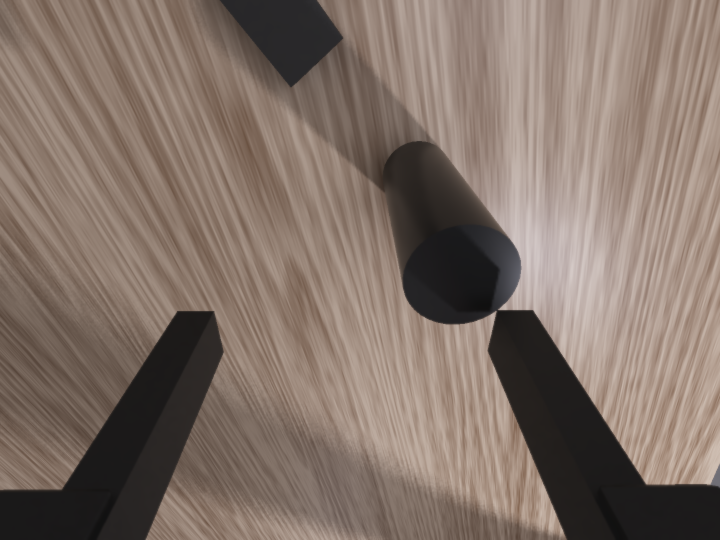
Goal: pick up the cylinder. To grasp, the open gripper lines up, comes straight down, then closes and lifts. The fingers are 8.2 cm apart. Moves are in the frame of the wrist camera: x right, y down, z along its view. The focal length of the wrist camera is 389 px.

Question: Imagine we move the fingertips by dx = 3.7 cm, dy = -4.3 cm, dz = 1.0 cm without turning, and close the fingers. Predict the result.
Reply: It slips out as the fingers close.

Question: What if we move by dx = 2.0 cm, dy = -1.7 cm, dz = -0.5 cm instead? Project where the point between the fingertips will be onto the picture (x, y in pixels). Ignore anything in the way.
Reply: (423, 271)

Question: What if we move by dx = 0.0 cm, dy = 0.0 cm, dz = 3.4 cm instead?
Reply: (356, 315)
